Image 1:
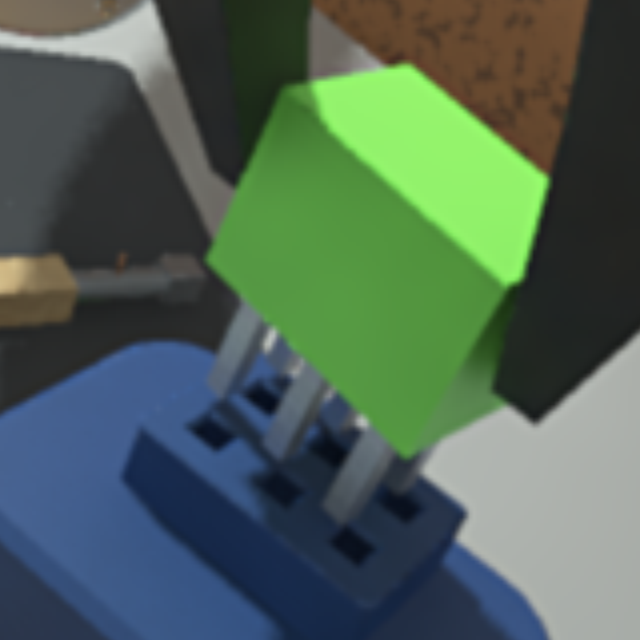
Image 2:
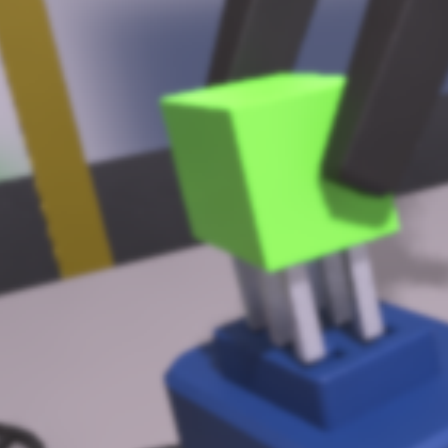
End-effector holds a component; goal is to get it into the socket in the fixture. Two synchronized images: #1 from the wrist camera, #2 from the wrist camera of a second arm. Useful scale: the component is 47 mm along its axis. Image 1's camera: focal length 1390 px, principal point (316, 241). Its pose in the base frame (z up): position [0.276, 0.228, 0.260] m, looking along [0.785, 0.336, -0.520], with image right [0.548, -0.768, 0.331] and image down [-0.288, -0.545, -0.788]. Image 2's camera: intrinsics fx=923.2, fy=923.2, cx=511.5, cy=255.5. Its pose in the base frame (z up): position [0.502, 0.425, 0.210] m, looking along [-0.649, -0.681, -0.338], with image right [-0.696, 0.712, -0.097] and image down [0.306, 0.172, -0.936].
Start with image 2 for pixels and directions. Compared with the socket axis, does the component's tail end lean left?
Yes
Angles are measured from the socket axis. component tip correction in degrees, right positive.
-2
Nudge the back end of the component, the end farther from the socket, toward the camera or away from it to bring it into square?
Toward the camera
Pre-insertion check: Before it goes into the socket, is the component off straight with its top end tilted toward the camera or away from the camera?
Its top end is tilted 2° away from the camera.
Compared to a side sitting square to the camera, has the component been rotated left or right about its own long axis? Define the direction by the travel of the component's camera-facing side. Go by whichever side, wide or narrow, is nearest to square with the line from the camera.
Right
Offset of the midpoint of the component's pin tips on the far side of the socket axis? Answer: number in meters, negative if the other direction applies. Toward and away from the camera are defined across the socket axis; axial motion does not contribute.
-0.004
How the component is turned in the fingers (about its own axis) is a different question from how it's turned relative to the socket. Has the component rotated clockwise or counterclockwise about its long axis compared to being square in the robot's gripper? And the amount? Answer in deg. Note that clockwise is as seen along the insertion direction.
8° clockwise
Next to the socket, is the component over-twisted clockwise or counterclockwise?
clockwise
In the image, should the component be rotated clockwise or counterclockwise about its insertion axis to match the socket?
counterclockwise
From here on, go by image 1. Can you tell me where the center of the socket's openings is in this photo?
(308, 466)
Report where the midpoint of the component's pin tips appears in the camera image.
(308, 434)
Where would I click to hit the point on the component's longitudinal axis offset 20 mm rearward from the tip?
(366, 327)
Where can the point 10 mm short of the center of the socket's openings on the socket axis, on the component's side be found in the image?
(333, 412)
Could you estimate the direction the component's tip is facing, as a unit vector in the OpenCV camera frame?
[-0.37, 0.76, 0.53]
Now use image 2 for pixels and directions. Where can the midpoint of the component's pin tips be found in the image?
(313, 329)
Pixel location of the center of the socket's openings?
(320, 327)
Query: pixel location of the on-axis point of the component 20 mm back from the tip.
(291, 231)
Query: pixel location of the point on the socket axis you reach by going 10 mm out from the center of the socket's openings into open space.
(311, 280)
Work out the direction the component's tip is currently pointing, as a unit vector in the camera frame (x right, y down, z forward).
[0.14, 0.94, 0.31]
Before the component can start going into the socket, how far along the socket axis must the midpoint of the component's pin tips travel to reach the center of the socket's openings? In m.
0.002 m
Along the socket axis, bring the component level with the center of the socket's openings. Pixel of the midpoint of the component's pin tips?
(314, 337)
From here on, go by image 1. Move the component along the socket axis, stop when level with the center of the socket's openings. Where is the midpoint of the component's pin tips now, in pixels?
(305, 442)
